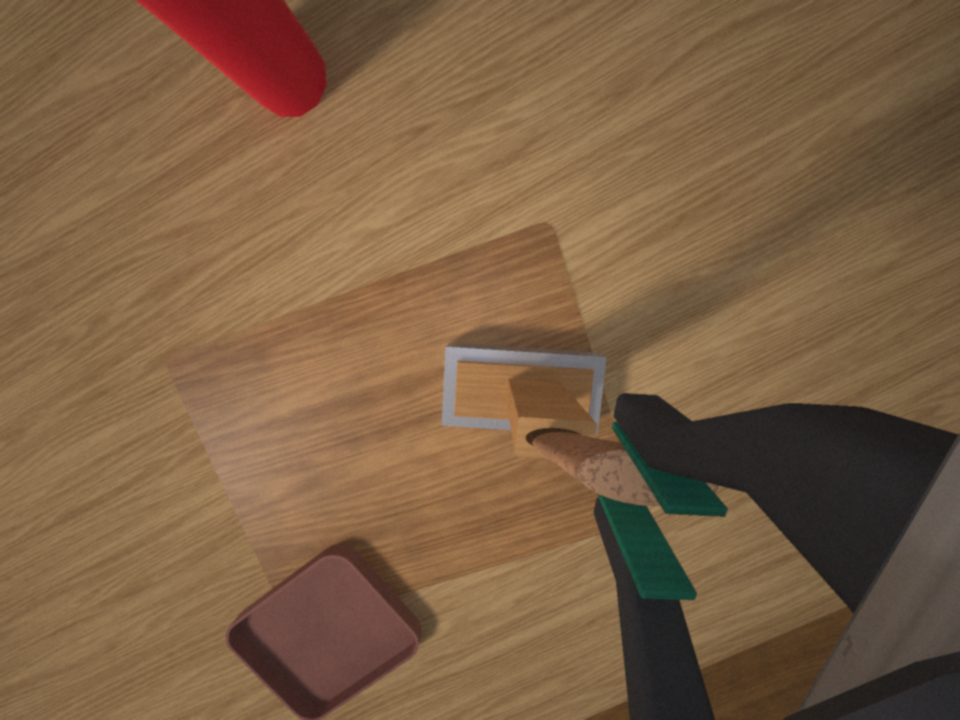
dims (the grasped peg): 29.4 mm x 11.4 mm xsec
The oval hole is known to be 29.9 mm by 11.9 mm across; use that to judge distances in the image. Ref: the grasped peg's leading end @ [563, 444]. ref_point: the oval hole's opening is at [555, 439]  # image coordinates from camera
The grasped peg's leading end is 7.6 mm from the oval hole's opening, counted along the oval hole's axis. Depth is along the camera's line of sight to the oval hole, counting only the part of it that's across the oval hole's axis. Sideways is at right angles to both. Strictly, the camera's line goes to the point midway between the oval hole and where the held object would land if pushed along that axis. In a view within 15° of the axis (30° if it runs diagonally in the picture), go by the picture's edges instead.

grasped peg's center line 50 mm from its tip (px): [591, 455]
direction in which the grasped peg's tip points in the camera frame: [0.03, 0.17, 0.98]
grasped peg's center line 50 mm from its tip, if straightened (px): [594, 503]
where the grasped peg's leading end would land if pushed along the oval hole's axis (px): [560, 438]
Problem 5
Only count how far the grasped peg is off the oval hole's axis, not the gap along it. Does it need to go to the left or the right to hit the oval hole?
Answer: left
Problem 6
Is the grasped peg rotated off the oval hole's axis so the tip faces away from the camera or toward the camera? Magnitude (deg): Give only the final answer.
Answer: away, 17.1 deg
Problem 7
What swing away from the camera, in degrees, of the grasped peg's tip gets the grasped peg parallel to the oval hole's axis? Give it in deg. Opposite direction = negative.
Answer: -17.1
